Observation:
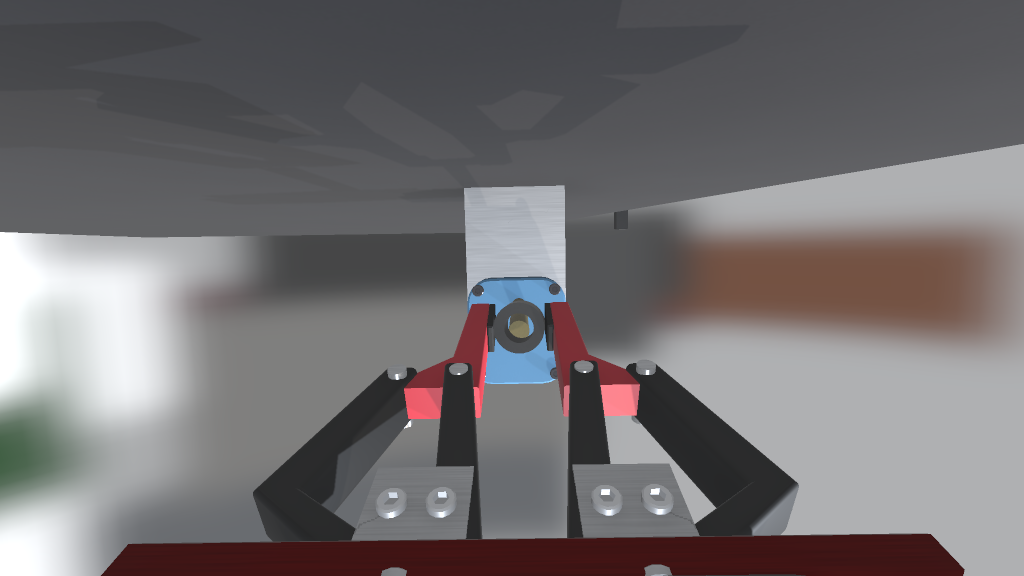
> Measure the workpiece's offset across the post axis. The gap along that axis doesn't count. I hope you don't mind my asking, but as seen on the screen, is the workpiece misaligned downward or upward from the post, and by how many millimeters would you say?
Upward, 3 mm
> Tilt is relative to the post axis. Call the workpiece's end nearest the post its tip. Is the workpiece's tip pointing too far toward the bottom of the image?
Yes
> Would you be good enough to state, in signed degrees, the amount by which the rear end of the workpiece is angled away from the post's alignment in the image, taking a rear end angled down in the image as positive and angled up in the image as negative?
-3.3°
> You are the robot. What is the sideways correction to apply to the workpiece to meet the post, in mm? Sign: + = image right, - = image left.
-1 mm
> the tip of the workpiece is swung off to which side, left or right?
right
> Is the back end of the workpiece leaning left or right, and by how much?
Left, 4.8°
